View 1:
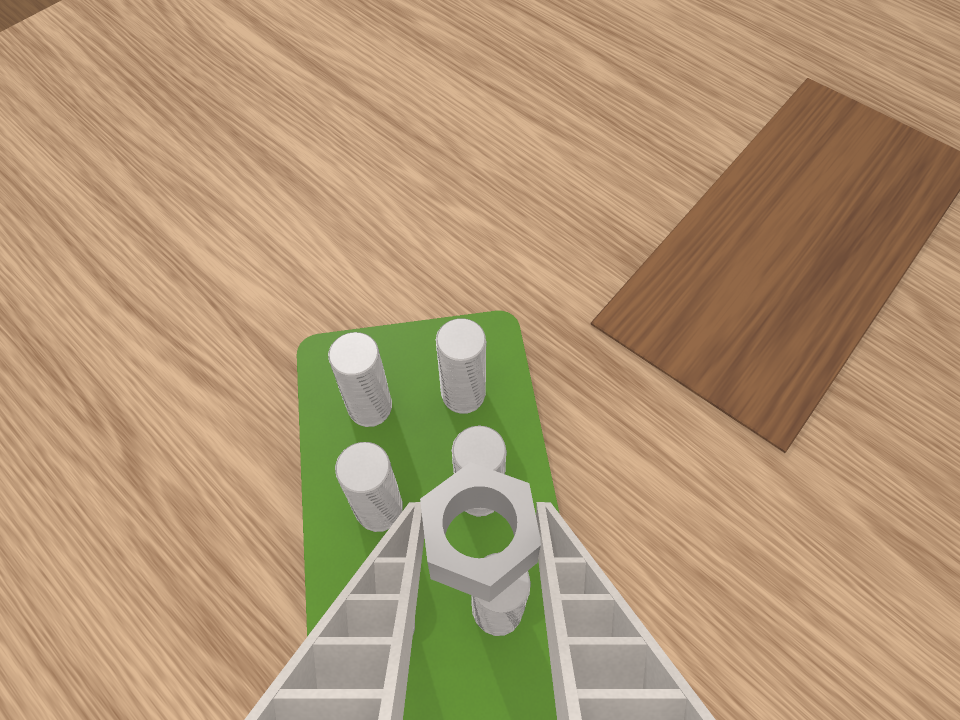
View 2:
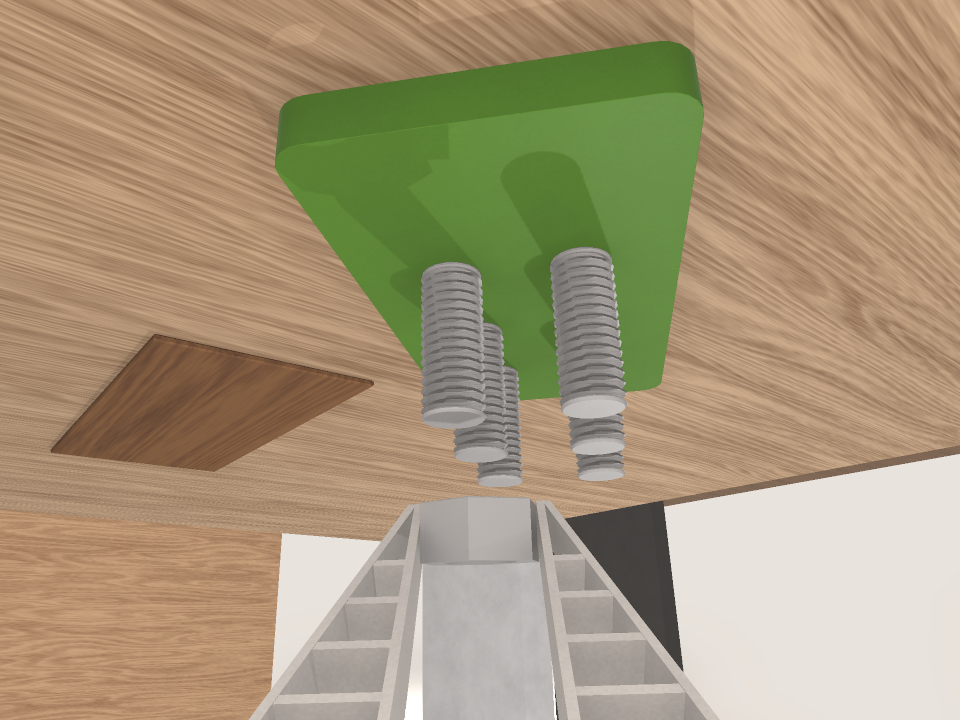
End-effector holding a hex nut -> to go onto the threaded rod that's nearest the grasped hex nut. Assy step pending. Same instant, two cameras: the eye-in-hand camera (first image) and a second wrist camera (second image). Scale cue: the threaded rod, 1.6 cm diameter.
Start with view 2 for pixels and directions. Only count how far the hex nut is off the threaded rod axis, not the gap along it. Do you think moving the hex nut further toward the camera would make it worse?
No

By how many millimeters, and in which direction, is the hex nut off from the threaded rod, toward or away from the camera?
5 mm away from the camera

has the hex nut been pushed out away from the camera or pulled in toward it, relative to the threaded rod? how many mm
pushed out away from the camera, 5 mm

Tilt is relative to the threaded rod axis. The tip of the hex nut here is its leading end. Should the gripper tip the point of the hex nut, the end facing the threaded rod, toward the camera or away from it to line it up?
Away from it

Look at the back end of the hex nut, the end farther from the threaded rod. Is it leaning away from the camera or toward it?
Away

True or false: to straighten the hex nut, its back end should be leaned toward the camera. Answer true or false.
true

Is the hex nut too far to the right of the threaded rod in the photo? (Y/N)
Y

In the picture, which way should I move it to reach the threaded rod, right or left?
left

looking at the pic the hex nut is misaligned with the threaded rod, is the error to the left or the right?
to the right
